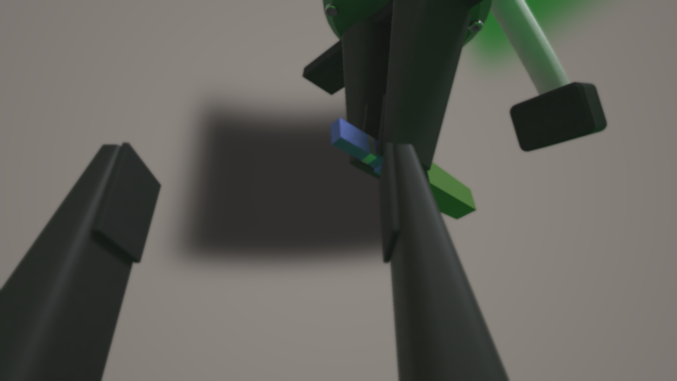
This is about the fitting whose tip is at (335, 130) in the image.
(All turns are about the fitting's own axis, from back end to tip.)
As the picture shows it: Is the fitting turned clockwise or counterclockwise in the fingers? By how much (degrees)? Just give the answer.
Counterclockwise, 16°
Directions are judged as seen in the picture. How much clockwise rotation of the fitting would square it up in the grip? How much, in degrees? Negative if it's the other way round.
16
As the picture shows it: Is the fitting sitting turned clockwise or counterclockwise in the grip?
Counterclockwise
